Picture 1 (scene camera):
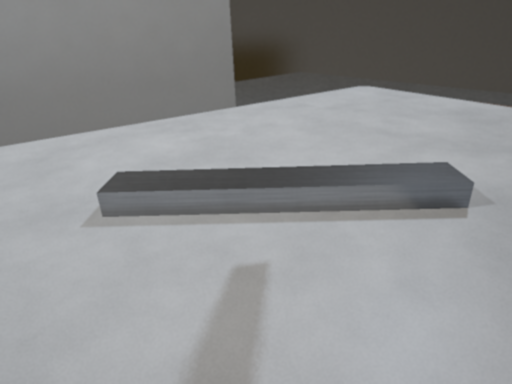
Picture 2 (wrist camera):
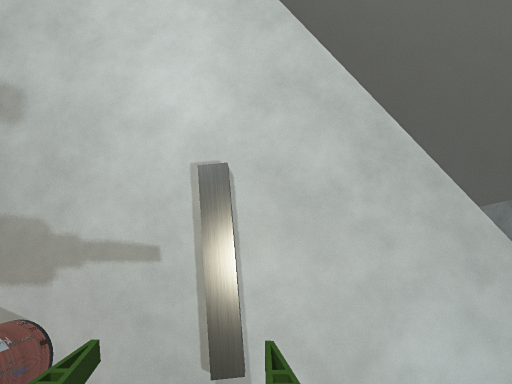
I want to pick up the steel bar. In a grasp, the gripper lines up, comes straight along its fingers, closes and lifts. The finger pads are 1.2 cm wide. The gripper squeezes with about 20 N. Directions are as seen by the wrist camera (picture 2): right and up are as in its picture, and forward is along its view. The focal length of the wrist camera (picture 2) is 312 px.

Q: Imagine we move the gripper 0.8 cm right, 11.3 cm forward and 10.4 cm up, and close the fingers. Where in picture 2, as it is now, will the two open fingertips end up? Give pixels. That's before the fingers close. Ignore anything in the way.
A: (174, 163) and (270, 164)

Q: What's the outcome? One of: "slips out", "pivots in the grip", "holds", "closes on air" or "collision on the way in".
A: closes on air

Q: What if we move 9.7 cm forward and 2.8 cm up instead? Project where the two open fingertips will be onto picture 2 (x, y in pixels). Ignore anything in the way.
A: (159, 254) and (261, 255)

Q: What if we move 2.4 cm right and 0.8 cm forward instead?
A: (151, 343) and (309, 344)
